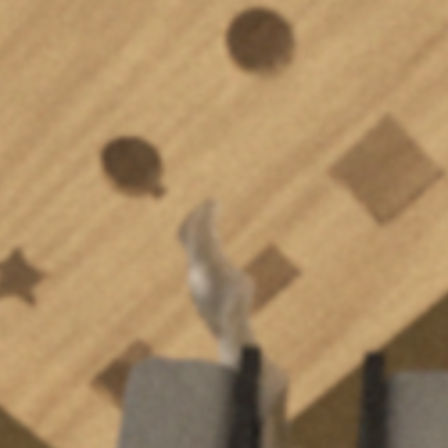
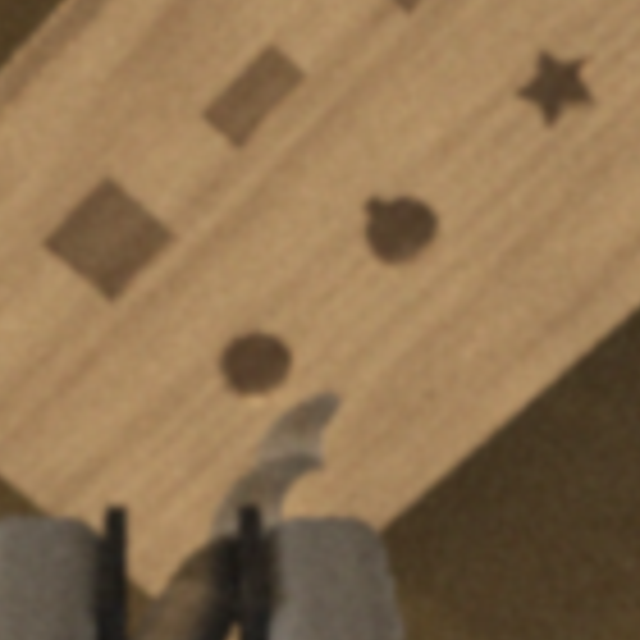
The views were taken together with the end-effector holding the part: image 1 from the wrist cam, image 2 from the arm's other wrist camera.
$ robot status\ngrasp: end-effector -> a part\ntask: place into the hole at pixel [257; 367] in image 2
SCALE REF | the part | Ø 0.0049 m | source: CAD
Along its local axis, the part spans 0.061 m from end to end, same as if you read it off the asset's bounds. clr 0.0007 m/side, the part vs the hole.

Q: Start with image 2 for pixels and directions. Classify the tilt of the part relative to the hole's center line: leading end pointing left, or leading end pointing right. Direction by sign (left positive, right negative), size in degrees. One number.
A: -15
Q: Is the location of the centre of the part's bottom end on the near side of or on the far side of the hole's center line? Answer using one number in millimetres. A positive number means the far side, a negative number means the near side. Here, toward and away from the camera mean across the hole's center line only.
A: -6.6
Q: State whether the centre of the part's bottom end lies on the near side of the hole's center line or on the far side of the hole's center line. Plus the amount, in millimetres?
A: Near side, 6.6 mm
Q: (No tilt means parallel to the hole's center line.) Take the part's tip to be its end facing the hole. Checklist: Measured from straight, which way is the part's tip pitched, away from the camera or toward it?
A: The tip is pitched 8° away from the camera.
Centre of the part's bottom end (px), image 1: (198, 220)
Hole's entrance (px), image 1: (258, 43)
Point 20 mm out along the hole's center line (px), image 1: (244, 130)
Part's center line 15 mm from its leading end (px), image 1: (236, 328)
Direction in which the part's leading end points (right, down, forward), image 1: [-0.23, -0.67, 0.71]
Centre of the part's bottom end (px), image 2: (316, 414)
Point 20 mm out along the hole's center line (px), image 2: (266, 484)
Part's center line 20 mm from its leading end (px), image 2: (251, 522)
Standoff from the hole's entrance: 22.0 mm
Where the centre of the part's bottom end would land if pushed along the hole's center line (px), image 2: (300, 291)
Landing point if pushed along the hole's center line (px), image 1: (218, 117)
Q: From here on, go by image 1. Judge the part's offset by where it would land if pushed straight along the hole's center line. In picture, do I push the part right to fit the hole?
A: Yes
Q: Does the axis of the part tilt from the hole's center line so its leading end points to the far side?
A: No
